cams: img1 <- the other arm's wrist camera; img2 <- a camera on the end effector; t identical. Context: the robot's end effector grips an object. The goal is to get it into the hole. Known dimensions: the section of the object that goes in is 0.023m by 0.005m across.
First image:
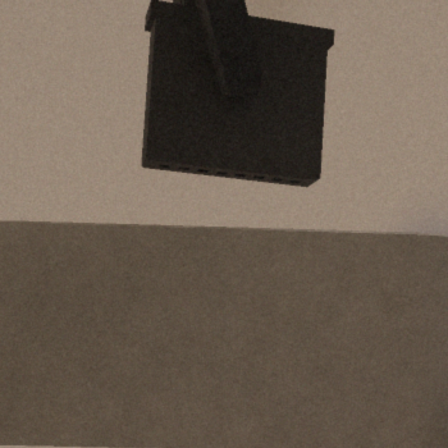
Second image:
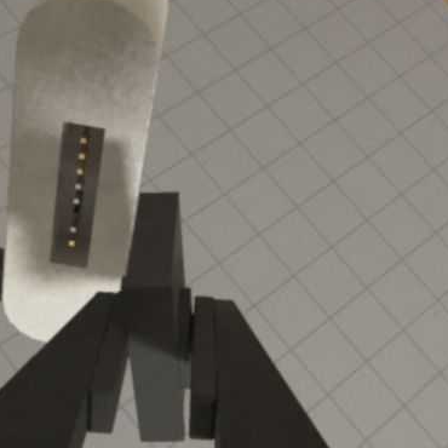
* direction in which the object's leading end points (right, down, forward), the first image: [-0.06, 1.00, -0.07]
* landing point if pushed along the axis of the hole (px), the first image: [228, 259]
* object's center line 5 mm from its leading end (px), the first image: [233, 136]
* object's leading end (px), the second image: [165, 263]
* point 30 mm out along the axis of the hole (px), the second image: [38, 333]
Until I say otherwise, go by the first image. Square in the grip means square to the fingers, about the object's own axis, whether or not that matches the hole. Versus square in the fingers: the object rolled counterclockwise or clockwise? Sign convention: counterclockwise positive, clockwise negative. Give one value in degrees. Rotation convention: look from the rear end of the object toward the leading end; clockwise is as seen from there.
+6
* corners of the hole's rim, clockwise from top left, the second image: [63, 121], [105, 128], [87, 268], [49, 262]
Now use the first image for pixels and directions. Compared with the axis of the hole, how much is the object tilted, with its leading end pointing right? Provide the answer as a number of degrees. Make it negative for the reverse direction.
-2
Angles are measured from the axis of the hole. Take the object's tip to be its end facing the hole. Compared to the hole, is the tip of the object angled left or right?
Left.
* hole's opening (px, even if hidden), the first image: [221, 241]
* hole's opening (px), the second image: [75, 199]
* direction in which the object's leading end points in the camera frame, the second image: [0.04, -0.61, 0.80]
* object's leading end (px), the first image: [231, 174]
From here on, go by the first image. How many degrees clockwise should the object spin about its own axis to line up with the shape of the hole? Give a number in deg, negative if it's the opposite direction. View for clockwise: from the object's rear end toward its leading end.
+13
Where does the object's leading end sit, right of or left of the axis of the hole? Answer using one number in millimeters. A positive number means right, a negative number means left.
+1
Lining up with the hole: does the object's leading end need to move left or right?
left
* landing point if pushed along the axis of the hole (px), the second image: [169, 219]
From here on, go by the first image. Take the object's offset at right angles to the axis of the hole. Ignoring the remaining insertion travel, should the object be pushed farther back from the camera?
No.
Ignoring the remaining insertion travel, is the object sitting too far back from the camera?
Yes.
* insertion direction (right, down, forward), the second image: [0.03, -0.58, 0.81]
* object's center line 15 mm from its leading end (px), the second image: [158, 338]
